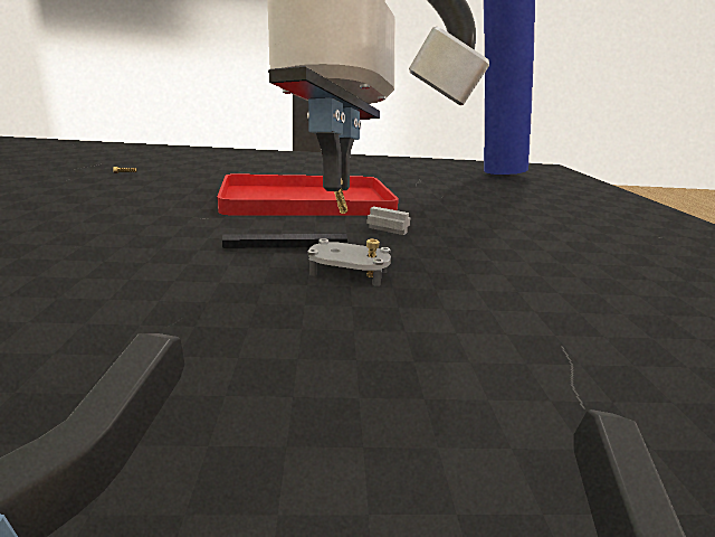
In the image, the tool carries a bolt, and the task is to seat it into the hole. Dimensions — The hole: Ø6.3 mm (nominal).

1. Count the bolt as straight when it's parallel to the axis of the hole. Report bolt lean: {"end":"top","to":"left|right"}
{"end":"top","to":"left"}

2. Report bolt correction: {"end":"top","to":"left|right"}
{"end":"top","to":"right"}

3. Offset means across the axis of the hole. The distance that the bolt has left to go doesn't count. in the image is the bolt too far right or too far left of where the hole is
too far right

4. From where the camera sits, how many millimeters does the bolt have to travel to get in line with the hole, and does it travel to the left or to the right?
4.3 mm, to the left
